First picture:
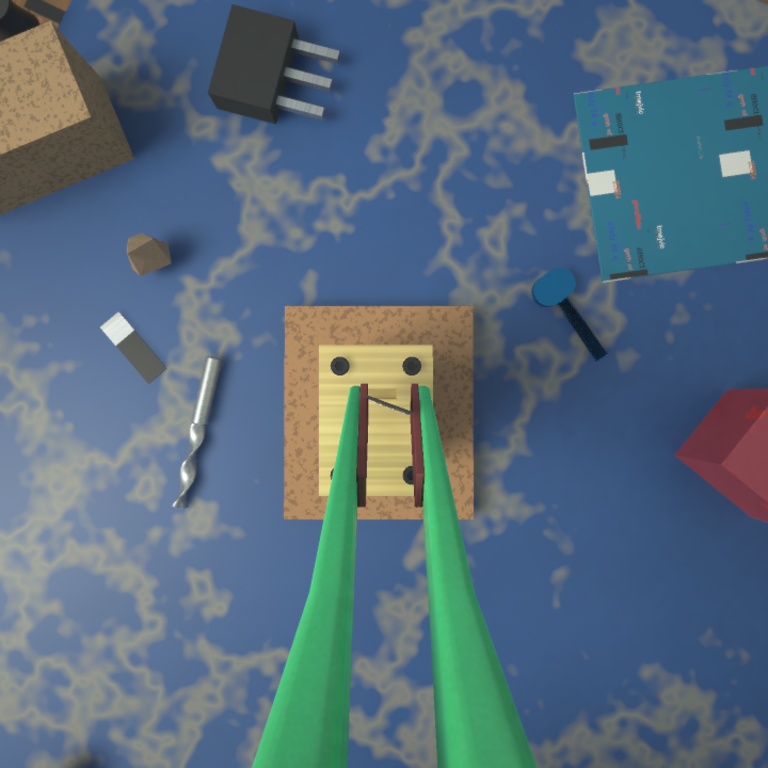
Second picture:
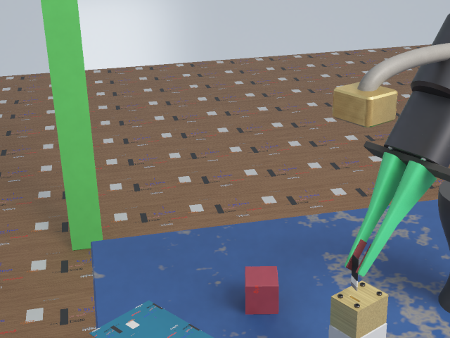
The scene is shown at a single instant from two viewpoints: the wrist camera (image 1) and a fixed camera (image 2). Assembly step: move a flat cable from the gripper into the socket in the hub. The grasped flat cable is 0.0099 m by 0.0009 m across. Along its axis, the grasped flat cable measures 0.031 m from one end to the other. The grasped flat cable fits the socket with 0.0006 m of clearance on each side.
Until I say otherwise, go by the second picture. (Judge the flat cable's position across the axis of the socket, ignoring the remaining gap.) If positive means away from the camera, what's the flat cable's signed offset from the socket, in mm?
+5 mm
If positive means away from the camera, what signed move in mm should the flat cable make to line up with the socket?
-5 mm
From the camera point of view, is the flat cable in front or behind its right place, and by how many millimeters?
Behind, 5 mm
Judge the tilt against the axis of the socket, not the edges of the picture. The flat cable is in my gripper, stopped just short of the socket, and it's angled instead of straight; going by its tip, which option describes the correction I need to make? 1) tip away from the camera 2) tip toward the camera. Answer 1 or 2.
2
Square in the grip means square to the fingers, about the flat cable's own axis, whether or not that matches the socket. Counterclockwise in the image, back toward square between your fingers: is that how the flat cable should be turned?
Yes
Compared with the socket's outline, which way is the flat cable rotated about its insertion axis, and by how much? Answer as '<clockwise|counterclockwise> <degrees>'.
clockwise 20
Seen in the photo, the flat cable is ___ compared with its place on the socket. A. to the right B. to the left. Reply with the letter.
B
